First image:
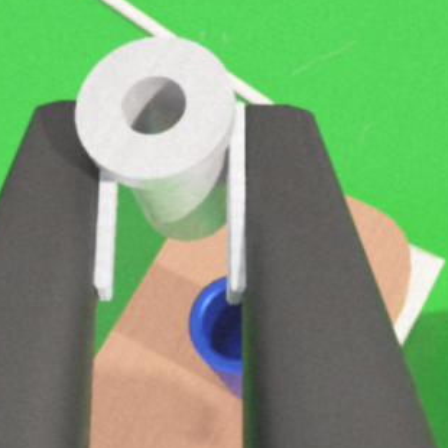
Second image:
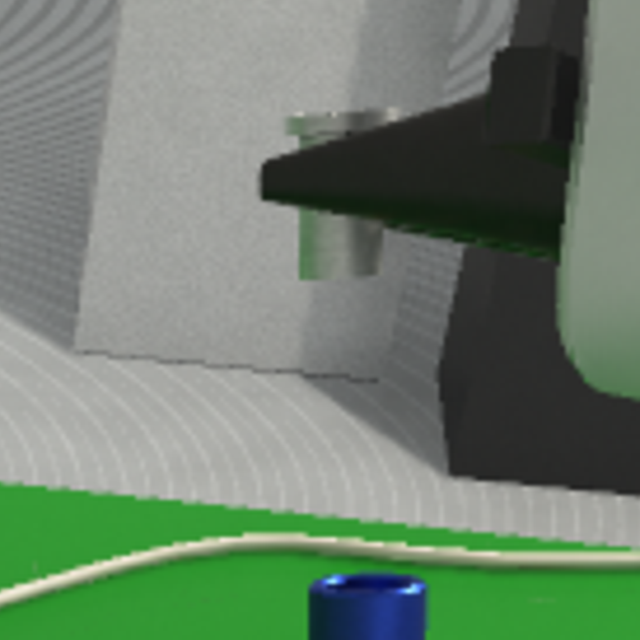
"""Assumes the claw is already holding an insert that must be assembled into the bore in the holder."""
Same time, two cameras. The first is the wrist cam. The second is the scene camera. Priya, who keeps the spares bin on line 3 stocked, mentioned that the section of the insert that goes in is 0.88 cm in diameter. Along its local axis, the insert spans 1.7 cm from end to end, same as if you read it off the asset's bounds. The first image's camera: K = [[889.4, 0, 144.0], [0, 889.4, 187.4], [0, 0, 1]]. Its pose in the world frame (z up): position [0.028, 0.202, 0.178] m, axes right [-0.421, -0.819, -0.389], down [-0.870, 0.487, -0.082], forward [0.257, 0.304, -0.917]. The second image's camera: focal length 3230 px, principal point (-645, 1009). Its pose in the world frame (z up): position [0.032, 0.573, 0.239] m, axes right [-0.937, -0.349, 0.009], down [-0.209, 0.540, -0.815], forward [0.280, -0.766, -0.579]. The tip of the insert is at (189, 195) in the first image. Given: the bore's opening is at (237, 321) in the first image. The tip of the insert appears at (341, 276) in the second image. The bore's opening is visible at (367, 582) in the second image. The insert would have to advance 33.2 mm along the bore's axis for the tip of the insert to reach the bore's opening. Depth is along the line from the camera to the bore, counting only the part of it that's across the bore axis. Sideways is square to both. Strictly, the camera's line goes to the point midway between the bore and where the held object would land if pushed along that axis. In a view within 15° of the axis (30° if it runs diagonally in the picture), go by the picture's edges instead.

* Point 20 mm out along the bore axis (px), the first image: (210, 275)
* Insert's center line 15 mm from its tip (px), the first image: (159, 119)
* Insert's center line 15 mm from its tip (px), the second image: (341, 133)
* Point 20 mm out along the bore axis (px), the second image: (369, 400)
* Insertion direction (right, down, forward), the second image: [0.08, 0.95, 0.29]
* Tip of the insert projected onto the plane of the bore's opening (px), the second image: (338, 580)
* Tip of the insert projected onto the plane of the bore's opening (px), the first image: (239, 292)

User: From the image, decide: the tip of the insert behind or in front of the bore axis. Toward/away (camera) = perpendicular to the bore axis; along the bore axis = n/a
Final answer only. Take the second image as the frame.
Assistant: Behind

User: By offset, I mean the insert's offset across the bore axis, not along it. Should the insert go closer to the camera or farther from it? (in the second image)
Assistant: Closer

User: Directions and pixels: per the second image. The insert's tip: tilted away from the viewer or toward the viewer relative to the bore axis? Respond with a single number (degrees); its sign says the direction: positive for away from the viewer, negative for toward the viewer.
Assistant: -2
